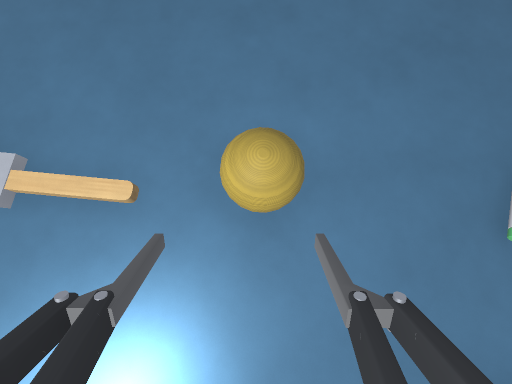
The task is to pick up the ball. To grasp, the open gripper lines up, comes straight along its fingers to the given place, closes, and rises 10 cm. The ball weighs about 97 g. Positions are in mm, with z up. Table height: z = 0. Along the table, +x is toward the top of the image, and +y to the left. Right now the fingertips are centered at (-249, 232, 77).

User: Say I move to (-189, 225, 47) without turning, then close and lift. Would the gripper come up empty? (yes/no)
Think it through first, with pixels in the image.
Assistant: Open fingertips: (194, 162) and (310, 162)
Their height above the table: 47 mm
Way in: clear.
The fingers overlap it by 23 mm from their tips.
Width at the pads: 63 mm
Once gripped, the pads press on it about 20° from head-on.
Weight: about 97 g
Center of mass: (262, 170)
The pads can hold that.
Answer: no

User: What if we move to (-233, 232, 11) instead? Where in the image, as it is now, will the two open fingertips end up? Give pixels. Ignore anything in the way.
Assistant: (193, 227) and (296, 228)

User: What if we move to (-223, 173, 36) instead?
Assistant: (263, 210) and (378, 210)
